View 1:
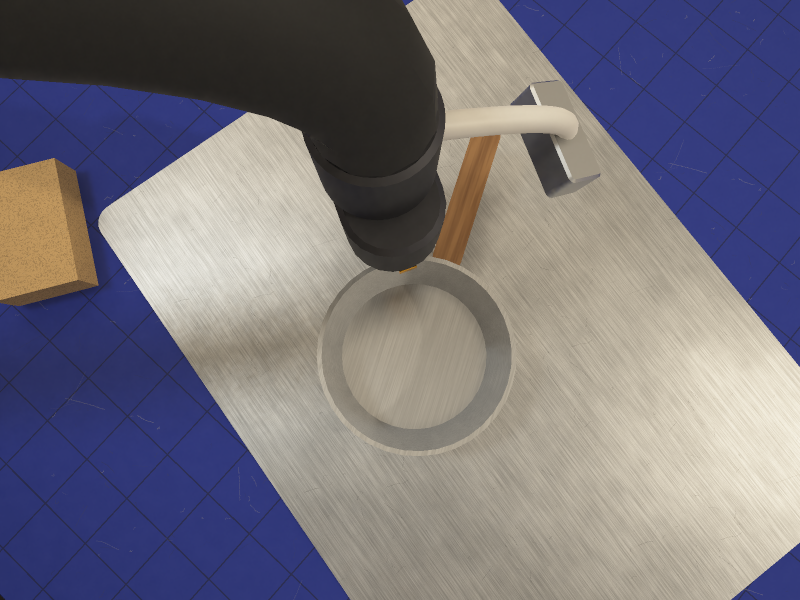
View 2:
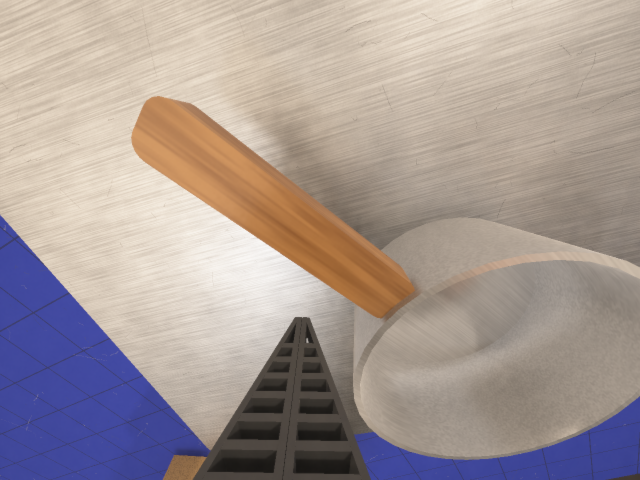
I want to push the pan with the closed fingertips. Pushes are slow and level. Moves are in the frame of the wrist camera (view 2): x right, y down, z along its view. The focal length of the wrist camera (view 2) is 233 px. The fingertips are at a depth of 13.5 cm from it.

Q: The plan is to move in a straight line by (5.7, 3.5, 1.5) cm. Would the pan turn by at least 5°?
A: Yes
